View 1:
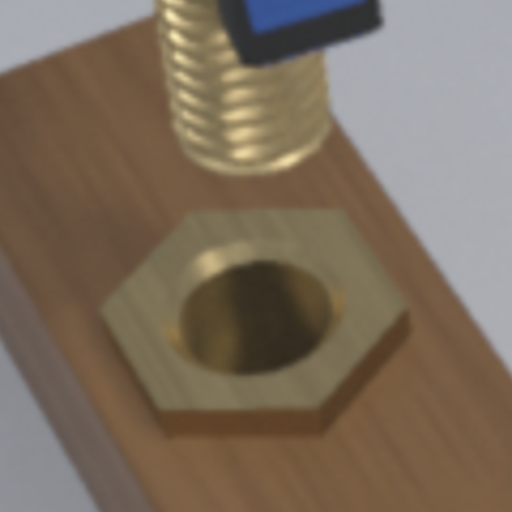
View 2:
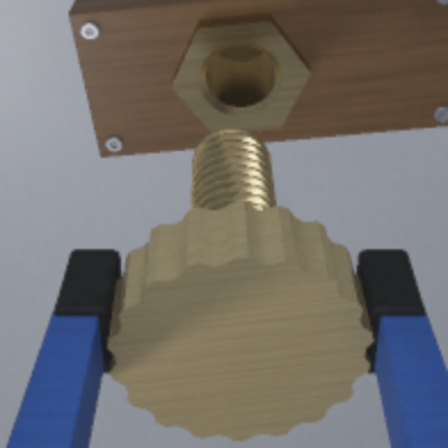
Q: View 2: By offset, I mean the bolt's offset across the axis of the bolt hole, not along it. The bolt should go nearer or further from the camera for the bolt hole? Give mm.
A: Nearer, 4.0 mm.
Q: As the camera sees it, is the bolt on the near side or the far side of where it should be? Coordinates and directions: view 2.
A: the far side
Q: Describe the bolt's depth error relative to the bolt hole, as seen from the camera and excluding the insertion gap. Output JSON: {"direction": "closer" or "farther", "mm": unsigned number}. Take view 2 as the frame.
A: {"direction": "farther", "mm": 4.0}
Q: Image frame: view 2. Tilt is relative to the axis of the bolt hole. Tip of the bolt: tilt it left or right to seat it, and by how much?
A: Right by 2°
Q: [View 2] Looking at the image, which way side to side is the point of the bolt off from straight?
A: Left
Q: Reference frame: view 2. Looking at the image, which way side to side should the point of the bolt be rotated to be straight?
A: Right
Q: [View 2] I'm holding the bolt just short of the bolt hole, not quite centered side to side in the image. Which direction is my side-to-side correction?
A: Rightward.
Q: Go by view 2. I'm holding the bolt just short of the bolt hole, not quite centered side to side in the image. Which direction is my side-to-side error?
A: Leftward.
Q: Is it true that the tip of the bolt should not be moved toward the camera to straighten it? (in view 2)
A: Yes
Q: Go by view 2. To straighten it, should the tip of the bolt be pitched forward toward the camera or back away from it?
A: The tip should be pitched back away from the camera.
